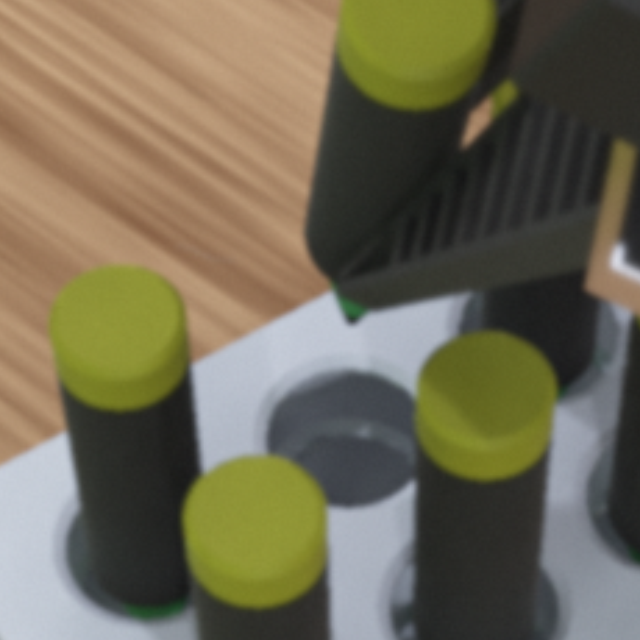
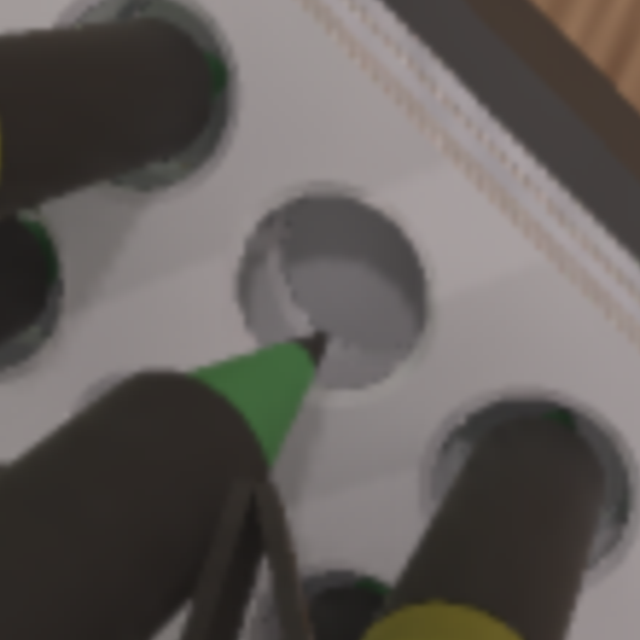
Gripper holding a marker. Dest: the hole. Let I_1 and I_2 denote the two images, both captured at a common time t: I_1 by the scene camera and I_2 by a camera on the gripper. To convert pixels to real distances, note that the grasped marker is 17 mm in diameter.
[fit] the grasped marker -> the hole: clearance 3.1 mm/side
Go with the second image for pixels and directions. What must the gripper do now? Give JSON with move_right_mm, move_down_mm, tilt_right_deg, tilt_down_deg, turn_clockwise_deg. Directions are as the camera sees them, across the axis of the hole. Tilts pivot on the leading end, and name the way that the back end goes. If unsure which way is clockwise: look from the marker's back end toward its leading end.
{"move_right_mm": -5.4, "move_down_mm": 0.4, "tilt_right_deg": 9, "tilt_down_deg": -7, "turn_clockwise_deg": 0}
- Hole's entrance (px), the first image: [347, 433]
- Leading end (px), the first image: [351, 320]
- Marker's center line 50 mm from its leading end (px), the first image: [386, 160]
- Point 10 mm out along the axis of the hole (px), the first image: [346, 395]
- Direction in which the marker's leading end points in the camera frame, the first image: [-0.09, 0.34, 0.94]
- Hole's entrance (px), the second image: [327, 296]
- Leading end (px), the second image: [321, 339]
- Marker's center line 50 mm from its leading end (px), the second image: [41, 586]
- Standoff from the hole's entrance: 20.8 mm
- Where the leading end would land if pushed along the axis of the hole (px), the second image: [372, 294]
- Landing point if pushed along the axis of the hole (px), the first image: [352, 400]

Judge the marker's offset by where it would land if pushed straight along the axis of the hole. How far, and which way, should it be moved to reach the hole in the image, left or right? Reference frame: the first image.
0.9 mm left

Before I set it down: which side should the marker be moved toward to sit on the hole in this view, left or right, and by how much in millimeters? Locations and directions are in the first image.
Left, 0.9 millimeters
